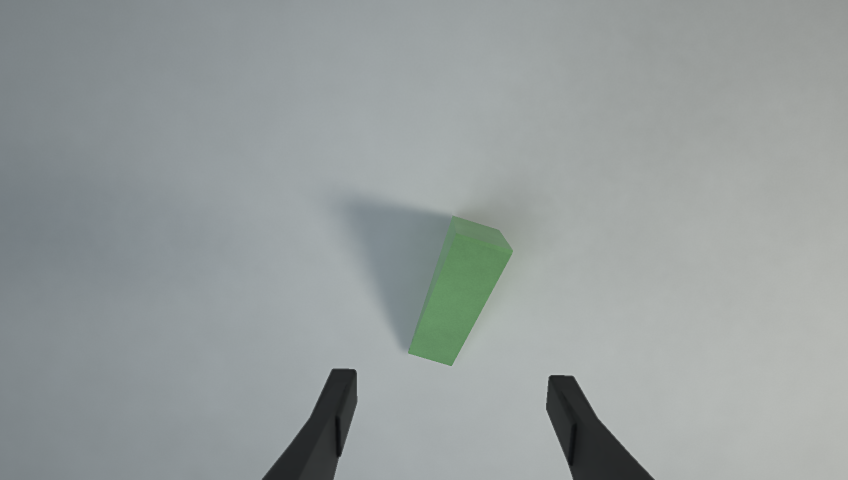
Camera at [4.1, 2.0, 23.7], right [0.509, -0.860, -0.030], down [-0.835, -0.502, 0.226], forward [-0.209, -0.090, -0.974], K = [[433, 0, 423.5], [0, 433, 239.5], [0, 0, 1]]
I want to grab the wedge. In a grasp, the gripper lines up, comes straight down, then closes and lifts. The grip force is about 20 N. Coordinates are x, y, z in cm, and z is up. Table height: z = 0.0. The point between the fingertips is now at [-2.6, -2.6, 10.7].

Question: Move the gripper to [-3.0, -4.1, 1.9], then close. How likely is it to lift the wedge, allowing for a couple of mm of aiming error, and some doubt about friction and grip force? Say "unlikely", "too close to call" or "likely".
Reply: too close to call
